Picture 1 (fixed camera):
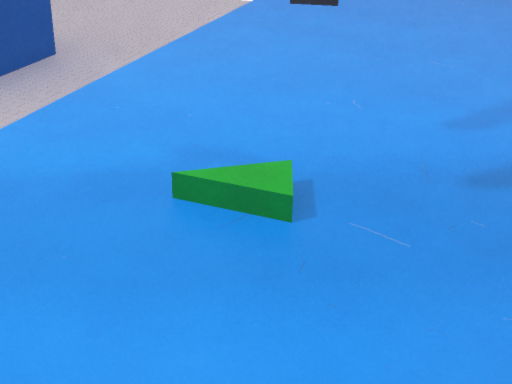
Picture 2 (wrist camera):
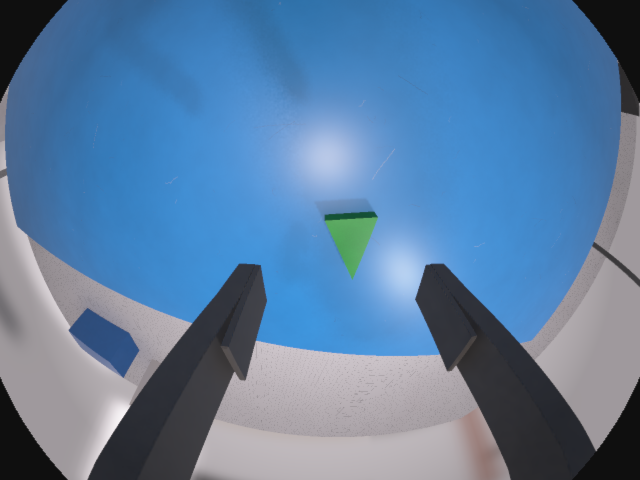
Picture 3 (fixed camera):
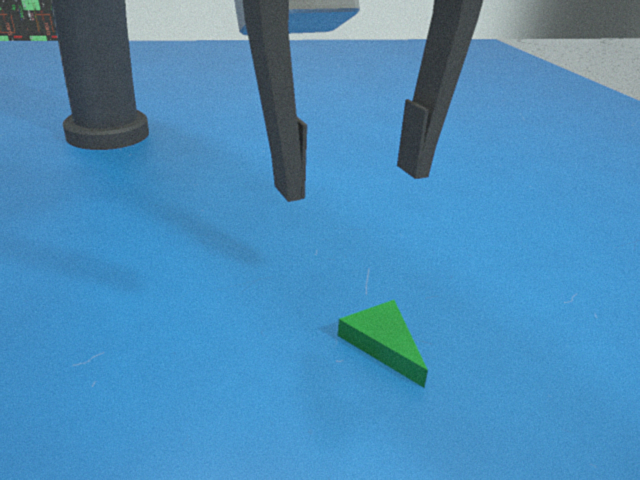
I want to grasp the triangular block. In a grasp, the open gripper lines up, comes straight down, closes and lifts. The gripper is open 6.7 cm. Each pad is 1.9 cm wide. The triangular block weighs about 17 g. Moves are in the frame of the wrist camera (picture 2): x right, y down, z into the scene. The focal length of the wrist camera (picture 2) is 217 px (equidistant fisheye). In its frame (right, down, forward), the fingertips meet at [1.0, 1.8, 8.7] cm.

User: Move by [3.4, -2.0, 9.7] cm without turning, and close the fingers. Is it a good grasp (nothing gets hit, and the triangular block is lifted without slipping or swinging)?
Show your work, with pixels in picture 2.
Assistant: Open fingertips: [332, 237] and [406, 237]
Their height above the table: 0.8 cm
Way in: a finger hits the triangular block at [332, 238].
Answer: No.

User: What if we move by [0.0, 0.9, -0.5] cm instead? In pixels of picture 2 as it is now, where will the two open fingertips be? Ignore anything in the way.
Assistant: [262, 308] and [423, 305]
